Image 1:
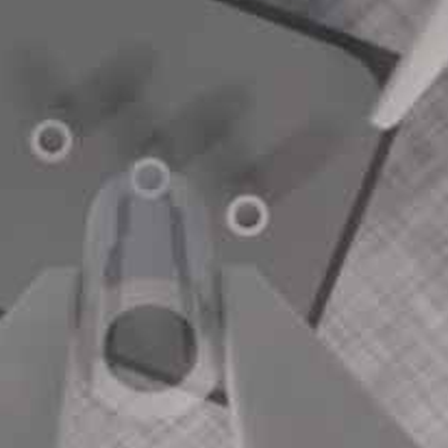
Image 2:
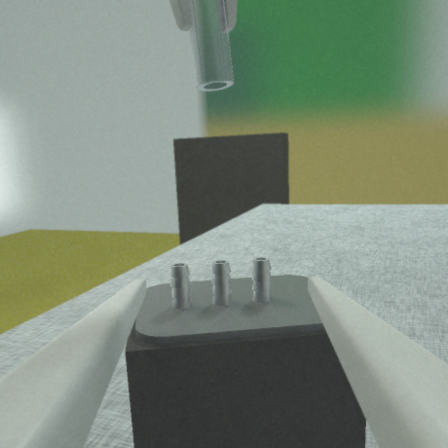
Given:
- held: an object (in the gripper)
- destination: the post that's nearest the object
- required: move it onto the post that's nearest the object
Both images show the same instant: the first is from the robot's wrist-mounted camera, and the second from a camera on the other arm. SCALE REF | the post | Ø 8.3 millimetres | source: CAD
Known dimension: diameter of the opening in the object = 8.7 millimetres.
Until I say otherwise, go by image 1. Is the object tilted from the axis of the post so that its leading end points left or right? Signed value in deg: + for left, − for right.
1

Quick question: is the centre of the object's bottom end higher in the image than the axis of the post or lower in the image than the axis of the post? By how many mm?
3 mm higher

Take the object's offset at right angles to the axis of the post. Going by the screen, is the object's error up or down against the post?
The error is up on the screen.

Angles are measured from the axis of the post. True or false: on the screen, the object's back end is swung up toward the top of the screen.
False

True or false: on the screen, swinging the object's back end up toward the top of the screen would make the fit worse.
False
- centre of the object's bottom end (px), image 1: (148, 224)
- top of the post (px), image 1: (149, 177)
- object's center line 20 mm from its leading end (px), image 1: (149, 283)
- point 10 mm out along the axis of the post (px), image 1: (149, 186)
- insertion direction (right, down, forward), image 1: [0.04, -0.11, 0.99]
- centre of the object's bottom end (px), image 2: (215, 85)
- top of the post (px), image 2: (220, 261)
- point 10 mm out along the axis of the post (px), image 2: (219, 237)
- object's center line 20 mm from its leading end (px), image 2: (208, 29)
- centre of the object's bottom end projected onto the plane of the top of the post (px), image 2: (223, 263)
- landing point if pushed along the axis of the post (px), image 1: (153, 157)

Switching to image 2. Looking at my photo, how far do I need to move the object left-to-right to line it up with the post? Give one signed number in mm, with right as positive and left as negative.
-1 mm

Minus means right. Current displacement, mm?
-1 mm
